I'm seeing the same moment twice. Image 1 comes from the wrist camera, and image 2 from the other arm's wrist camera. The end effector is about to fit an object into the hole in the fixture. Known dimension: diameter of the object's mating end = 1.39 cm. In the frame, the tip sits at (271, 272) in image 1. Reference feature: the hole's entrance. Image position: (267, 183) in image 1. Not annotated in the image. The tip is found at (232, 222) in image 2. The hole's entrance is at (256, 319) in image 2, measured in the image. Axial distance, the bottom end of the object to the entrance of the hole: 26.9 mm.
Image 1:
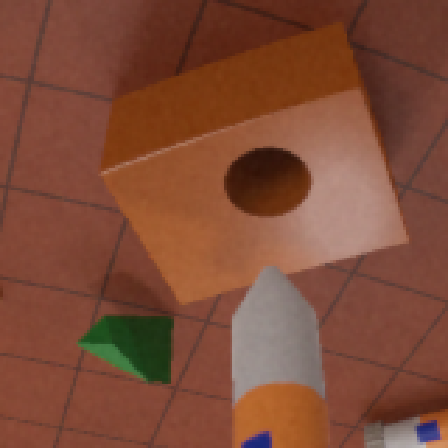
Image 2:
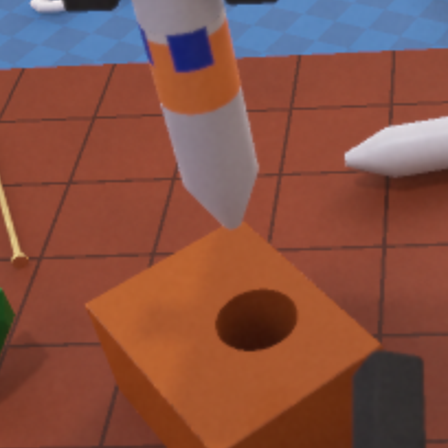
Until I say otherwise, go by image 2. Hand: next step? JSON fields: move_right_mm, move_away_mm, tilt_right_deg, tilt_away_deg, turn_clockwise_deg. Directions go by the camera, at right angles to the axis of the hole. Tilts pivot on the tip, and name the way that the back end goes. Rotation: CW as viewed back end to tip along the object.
{"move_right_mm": 0.1, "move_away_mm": -0.6, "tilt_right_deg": 0, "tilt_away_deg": 0, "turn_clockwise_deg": 0}
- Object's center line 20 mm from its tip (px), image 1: (276, 357)
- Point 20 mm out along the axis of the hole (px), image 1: (272, 247)
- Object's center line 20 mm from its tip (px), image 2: (212, 140)
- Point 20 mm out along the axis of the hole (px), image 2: (239, 250)
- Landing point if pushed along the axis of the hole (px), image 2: (255, 317)
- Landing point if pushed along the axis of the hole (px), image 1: (264, 183)
